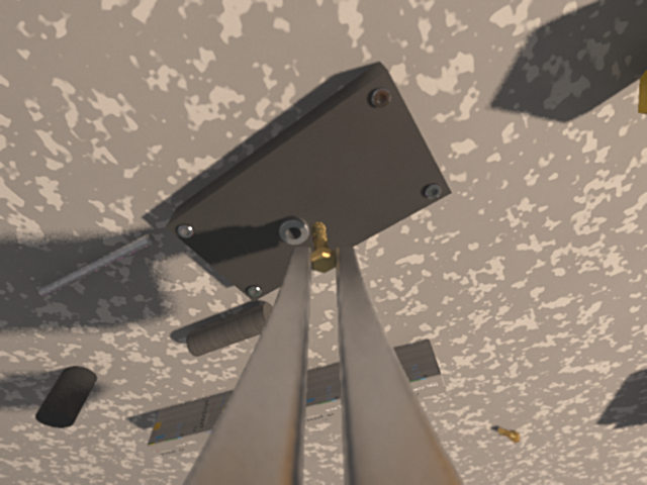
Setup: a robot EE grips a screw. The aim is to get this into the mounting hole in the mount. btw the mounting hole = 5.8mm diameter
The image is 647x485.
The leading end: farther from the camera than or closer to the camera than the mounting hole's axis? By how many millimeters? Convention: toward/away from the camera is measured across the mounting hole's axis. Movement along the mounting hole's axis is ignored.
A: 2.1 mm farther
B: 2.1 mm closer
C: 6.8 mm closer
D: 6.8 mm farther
C
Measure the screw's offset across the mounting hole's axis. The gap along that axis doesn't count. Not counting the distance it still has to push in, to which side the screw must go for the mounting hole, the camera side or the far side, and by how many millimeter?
To the far side, 6.8 mm.
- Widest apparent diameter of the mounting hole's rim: 15 px
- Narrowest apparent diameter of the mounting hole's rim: 12 px
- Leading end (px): (318, 227)
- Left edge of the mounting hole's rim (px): (286, 233)
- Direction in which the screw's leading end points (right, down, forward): [-0.11, -0.63, 0.76]
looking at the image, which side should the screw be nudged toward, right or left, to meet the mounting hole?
left
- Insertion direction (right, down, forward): [-0.04, -0.60, 0.80]
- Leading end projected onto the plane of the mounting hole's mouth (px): (317, 218)
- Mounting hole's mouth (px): (293, 233)
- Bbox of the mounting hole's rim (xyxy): [286, 227, 301, 239]
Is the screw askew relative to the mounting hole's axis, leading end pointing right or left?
Left
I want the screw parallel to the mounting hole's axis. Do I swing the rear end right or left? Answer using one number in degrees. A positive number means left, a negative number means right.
4
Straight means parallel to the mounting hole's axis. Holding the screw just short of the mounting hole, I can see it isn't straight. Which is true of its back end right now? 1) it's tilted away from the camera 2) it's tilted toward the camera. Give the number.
1
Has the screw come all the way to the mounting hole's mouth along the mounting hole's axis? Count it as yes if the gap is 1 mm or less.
No
